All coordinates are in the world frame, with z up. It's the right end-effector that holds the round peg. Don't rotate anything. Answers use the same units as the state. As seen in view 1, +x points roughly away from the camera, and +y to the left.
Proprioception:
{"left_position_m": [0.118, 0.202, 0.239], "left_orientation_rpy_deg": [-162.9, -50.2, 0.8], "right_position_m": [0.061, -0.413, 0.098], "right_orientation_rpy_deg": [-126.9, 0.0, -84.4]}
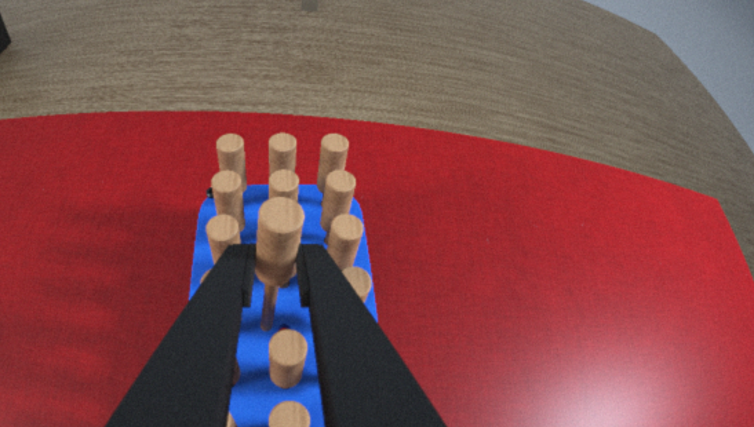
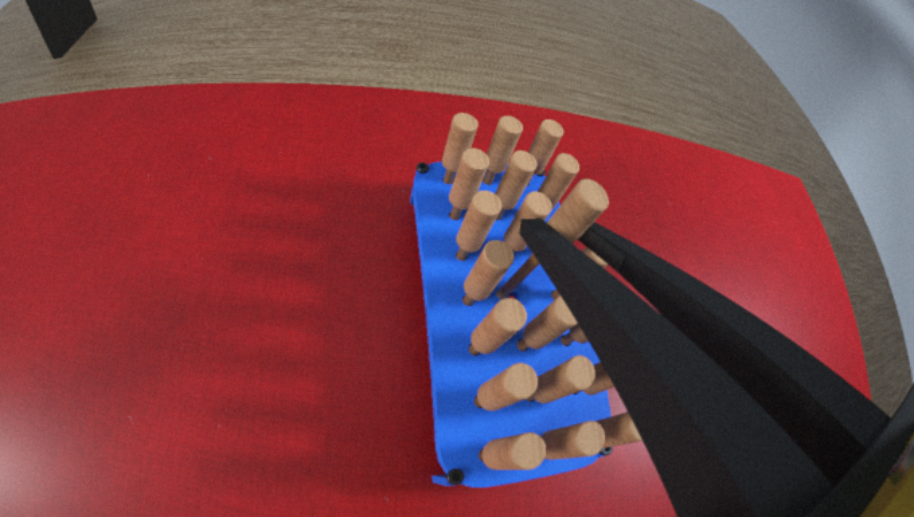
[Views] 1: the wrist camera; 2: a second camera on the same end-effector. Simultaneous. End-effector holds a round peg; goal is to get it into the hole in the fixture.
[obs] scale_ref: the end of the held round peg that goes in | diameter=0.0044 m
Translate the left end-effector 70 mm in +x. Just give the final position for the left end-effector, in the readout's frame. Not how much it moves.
[0.188, 0.202, 0.239]

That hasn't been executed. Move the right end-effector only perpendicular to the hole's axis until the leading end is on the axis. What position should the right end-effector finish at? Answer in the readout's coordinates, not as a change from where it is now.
[0.061, -0.420, 0.098]
